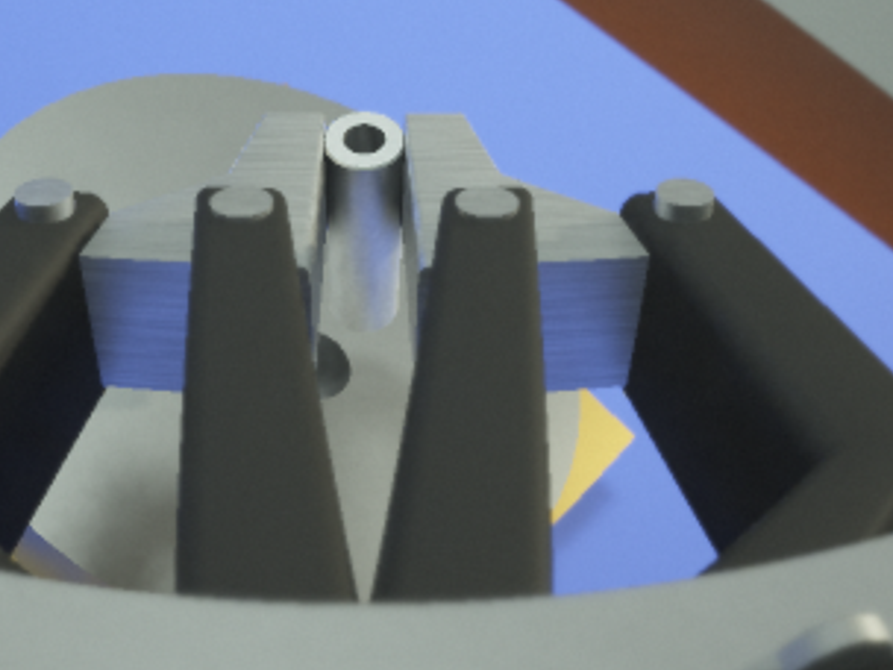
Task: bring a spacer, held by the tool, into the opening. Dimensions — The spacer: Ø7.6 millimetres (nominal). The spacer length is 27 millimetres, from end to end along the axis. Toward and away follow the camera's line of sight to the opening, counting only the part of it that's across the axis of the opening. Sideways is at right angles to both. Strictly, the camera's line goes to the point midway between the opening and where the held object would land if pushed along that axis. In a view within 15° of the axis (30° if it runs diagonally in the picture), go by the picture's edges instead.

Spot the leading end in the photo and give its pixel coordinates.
(364, 304)
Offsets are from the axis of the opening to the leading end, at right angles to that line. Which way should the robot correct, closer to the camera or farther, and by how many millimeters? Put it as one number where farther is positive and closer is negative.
-1 mm
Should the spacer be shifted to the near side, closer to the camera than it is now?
Yes
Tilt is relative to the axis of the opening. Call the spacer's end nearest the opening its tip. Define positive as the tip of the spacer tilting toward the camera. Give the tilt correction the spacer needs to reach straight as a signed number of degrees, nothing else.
11
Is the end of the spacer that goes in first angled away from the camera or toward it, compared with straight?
away
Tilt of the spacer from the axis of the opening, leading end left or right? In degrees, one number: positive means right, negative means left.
18
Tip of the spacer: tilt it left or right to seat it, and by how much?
Left by 18°
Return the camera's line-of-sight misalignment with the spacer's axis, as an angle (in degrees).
34
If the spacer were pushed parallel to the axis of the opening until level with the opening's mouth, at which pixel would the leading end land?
(325, 364)
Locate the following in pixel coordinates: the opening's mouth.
(311, 363)
